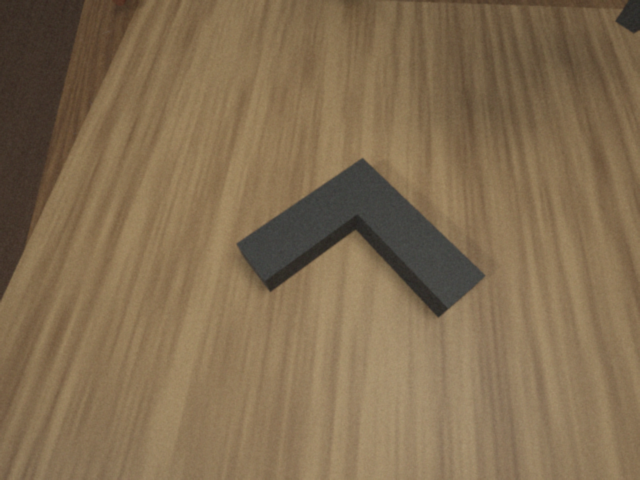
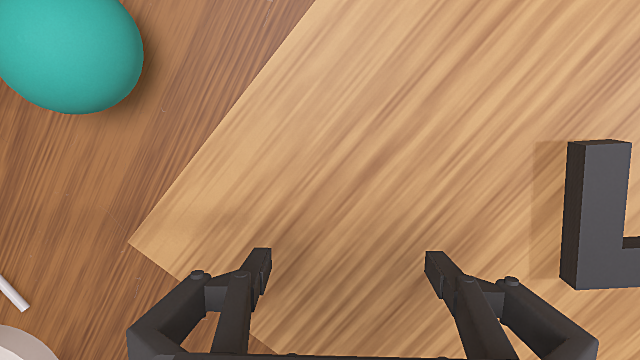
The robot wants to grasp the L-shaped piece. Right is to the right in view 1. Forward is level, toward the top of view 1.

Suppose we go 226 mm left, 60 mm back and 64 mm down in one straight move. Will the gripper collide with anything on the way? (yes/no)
no
